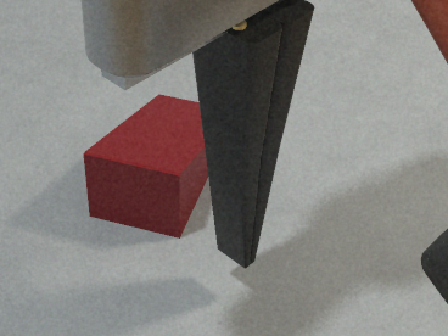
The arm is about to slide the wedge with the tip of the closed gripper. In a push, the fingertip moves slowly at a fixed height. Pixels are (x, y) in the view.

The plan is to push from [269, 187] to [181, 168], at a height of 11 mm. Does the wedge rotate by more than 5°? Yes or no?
No
